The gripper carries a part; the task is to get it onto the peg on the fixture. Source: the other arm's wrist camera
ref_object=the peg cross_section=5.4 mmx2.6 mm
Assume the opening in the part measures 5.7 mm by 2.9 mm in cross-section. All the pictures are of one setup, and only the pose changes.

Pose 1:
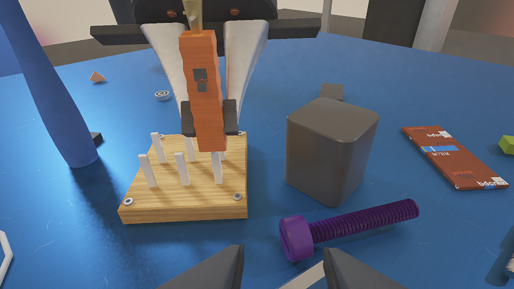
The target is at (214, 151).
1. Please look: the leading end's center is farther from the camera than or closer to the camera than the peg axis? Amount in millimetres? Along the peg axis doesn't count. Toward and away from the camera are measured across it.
Closer, 0.1 mm

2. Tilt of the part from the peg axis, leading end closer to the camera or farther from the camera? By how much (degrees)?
0°

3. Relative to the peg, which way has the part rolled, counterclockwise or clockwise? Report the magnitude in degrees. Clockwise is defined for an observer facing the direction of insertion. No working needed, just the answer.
0°

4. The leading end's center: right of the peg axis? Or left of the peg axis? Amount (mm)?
0.0 mm

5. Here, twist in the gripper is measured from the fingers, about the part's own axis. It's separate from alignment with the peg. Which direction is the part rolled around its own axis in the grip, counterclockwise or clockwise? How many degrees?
0°
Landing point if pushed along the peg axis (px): (214, 151)
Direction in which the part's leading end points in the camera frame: [0.03, 0.82, 0.57]

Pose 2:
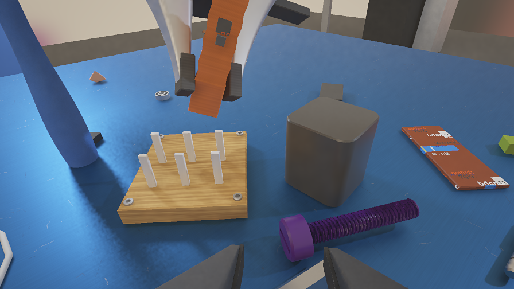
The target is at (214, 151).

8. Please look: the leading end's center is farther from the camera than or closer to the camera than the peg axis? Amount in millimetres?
Farther, 3.4 mm

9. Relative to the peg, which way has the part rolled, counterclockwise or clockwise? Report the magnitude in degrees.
Counterclockwise, 3°

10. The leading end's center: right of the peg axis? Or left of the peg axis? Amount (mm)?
Left, 2.6 mm

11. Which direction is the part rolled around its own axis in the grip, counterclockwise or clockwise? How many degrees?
Clockwise, 18°
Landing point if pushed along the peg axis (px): (210, 149)
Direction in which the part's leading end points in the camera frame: [-0.32, 0.80, 0.51]

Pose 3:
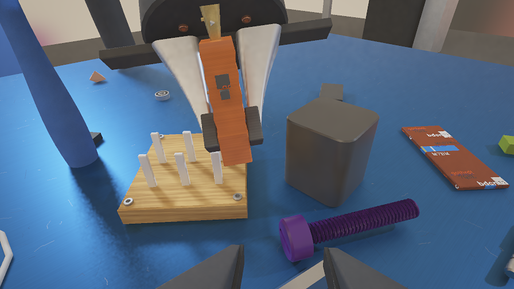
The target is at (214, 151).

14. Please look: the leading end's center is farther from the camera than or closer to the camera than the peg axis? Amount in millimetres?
Closer, 14.1 mm

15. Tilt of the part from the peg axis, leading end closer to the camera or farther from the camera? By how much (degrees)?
Closer, 6°

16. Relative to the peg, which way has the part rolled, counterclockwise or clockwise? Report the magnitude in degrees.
Counterclockwise, 5°

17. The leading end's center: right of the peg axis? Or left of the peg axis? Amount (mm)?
Right, 13.0 mm

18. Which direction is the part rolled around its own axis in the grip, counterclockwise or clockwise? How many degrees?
0°
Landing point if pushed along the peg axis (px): (238, 163)
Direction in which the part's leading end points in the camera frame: [0.12, 0.87, 0.48]

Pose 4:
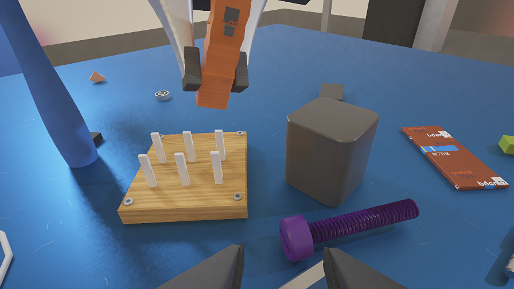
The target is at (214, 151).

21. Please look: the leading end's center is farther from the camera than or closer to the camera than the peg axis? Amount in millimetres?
Farther, 1.2 mm

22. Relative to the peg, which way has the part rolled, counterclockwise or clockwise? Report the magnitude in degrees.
Counterclockwise, 12°

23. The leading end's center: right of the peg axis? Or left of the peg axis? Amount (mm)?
Right, 1.7 mm

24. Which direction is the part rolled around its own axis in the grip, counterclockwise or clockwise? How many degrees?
Clockwise, 7°
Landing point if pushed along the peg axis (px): (217, 150)
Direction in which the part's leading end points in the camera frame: [-0.27, 0.80, 0.54]

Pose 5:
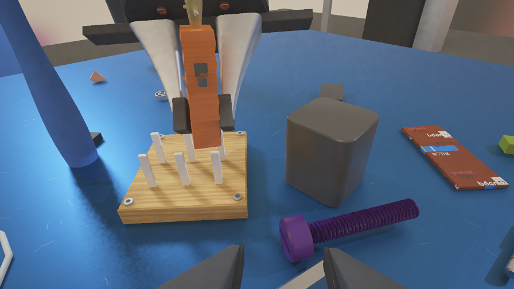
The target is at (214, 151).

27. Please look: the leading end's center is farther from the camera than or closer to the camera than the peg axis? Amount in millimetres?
Farther, 1.6 mm

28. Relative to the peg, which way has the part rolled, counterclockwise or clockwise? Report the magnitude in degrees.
Counterclockwise, 14°

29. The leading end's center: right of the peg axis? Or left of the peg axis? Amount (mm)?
Left, 3.7 mm

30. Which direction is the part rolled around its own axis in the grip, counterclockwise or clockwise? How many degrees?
Counterclockwise, 14°
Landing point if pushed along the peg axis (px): (208, 151)
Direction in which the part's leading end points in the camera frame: [-0.03, 0.83, 0.56]

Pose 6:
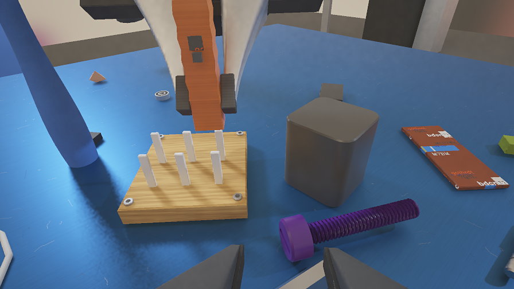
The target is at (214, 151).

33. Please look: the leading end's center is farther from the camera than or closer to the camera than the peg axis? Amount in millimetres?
0.0 mm

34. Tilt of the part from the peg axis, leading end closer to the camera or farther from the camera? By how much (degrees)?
0°

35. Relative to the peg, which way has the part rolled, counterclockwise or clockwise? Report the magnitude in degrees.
0°

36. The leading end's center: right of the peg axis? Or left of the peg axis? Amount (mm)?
0.0 mm

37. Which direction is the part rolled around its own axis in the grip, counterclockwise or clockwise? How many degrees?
0°
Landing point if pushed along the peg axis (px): (214, 151)
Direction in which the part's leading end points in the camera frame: [0.03, 0.82, 0.57]

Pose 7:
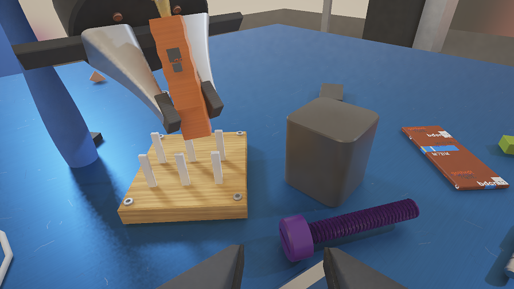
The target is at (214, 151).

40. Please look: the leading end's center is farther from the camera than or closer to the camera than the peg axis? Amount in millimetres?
Farther, 5.5 mm

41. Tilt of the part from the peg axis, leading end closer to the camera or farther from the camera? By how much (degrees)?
Closer, 11°

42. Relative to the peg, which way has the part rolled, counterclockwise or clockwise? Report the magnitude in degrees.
Counterclockwise, 7°

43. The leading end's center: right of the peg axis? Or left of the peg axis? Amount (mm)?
Left, 7.9 mm

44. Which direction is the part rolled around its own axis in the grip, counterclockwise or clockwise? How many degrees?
Clockwise, 28°
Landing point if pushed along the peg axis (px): (201, 149)
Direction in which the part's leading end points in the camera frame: [0.15, 0.89, 0.42]

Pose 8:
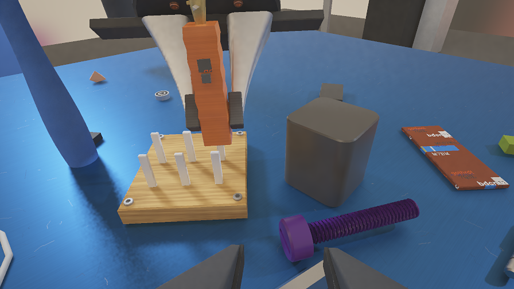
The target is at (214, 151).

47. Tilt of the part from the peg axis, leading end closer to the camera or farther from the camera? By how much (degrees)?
Closer, 1°

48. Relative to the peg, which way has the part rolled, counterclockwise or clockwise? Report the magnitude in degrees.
0°

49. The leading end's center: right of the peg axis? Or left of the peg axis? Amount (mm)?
Right, 3.5 mm

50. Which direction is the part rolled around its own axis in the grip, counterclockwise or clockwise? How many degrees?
Clockwise, 2°
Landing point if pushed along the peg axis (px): (220, 151)
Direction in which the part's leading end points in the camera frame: [0.05, 0.84, 0.55]
